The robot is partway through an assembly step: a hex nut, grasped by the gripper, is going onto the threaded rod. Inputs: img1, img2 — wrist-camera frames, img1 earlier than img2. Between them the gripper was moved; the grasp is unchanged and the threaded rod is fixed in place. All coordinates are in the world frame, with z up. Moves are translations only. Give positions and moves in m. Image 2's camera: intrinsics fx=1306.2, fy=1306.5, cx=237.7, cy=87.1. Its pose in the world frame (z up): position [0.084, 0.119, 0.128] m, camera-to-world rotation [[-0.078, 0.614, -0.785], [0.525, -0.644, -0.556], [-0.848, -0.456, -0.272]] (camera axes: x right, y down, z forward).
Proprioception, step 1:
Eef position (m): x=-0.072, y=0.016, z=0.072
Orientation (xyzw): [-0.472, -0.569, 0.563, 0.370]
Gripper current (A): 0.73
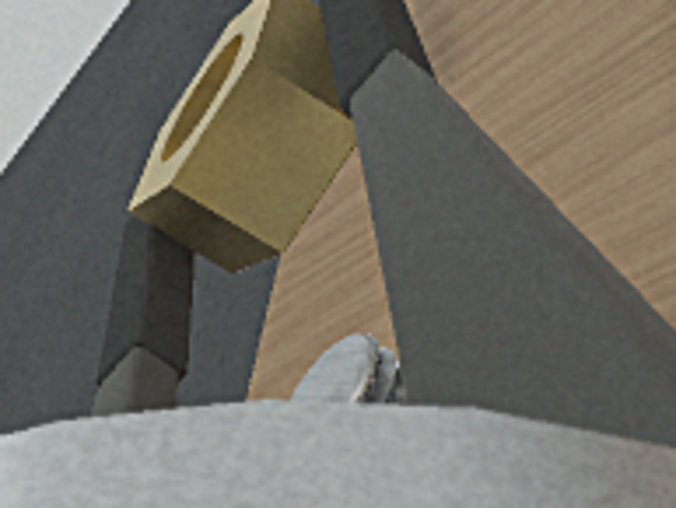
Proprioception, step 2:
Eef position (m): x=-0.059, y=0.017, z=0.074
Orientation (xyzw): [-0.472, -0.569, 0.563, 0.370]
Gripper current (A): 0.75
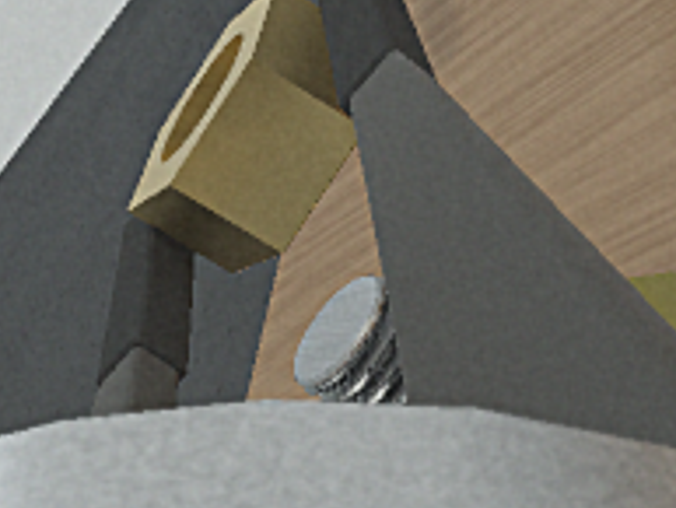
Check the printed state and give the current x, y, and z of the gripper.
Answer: x=-0.059, y=0.017, z=0.074
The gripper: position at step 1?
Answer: x=-0.072, y=0.016, z=0.072
